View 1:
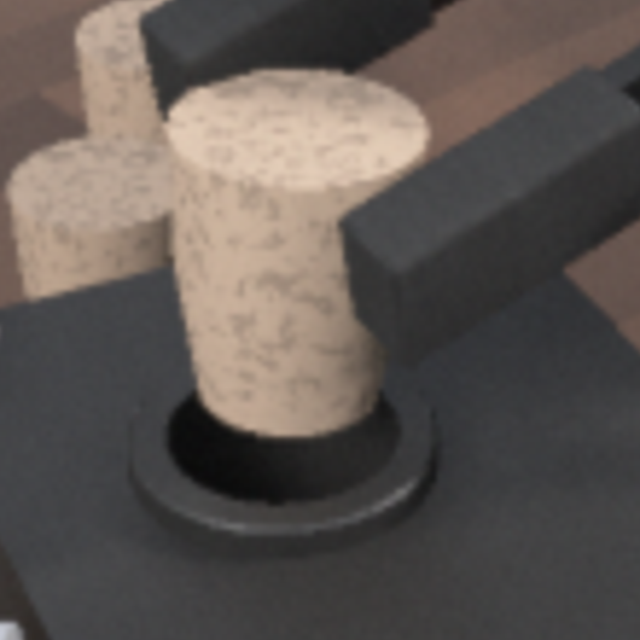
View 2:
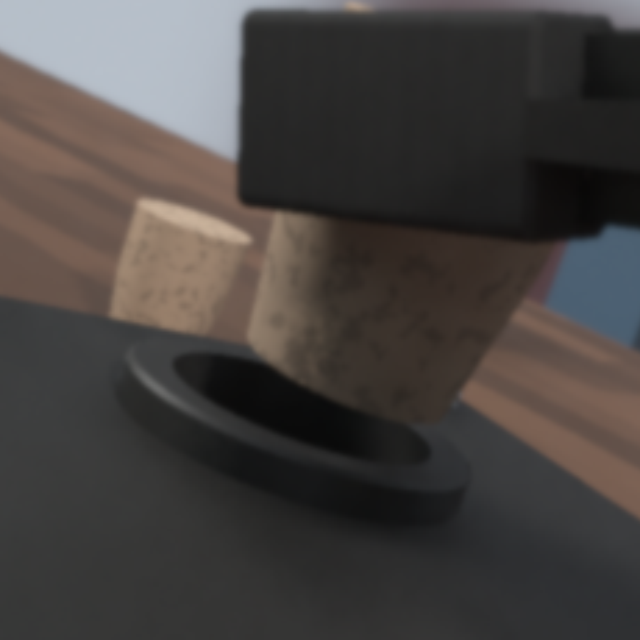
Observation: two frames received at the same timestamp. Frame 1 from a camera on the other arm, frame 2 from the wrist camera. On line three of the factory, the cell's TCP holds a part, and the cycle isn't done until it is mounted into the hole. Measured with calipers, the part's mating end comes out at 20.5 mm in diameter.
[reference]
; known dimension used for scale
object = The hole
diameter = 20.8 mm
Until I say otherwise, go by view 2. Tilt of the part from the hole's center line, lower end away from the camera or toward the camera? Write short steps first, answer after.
Lower end at (346, 374)
10 mm back along its center line: (398, 254)
If it were straight, that would be at (392, 250)
The difference has a component of 0.8 px toward the camera
At about 1.8 px/mm, that's 0.8 / 1.8 = 0.4 mm
Its top leans asin(0.4 / 10) = 2° that way, so its lower end points away from the camera
Answer: away

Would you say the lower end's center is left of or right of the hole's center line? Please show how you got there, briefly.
Lower end at (346, 374), hole at (303, 406)
Gap along the axis ≈ 3.5 mm
Pushed straight in, it lands at (330, 416)
Its miss has a component of 29.5 px right
Scale that way ≈ 13.23 px/mm
Offset = 29.5 / 13.23 = 2.2 mm
Answer: right
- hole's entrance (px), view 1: (282, 431)
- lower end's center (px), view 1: (289, 384)
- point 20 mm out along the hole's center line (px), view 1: (276, 240)
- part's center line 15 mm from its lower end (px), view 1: (293, 237)
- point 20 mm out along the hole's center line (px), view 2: (394, 159)
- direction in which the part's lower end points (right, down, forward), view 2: [-0.39, 0.91, 0.12]
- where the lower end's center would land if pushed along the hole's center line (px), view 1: (290, 416)

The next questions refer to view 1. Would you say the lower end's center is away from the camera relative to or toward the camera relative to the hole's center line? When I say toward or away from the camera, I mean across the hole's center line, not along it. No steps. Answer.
away

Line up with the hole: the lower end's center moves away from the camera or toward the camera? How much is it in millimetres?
toward, 2.1 mm

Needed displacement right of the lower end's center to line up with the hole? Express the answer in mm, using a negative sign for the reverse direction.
-0.7

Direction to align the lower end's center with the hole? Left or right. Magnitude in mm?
left, 0.7 mm
